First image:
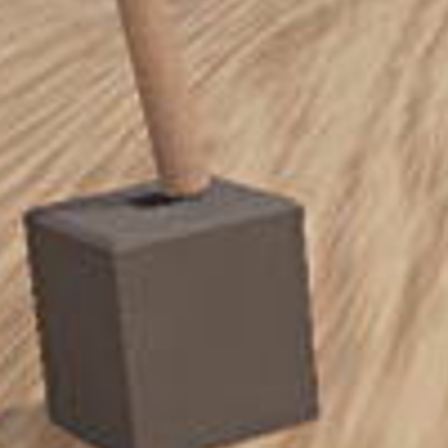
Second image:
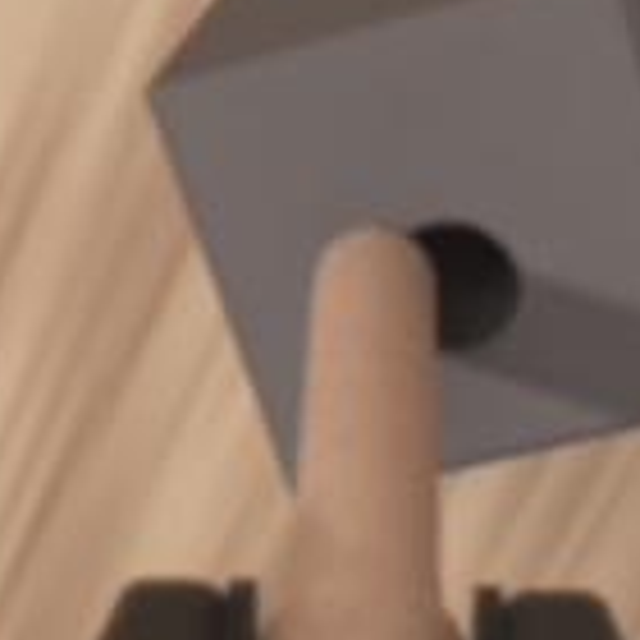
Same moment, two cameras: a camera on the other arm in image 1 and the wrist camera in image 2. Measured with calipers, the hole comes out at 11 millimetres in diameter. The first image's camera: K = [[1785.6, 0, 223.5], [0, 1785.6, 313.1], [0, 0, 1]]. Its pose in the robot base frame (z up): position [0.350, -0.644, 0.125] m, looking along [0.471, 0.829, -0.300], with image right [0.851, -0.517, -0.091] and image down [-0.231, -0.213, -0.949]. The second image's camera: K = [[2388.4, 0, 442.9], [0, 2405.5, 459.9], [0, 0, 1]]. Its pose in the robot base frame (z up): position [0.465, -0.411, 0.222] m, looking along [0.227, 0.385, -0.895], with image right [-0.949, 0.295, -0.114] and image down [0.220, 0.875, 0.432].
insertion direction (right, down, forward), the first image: [0.09, 0.95, 0.30]
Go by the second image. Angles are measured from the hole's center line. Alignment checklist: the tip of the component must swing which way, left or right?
right
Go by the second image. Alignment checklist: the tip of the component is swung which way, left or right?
left
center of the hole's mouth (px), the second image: [451, 289]
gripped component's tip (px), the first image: [186, 187]
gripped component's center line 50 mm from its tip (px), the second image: [365, 592]
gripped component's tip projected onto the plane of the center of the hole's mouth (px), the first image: [187, 196]
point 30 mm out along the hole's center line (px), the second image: [403, 449]
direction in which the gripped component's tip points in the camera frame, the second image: [-0.02, -0.44, 0.90]
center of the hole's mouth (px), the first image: [155, 199]
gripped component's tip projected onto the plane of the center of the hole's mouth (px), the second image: [376, 277]
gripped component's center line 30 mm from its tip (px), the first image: [150, 35]
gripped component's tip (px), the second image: [374, 284]
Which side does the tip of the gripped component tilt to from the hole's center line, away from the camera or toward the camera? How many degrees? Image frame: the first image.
away, 1°
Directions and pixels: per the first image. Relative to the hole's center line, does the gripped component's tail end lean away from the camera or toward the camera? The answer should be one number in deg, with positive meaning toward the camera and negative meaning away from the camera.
1
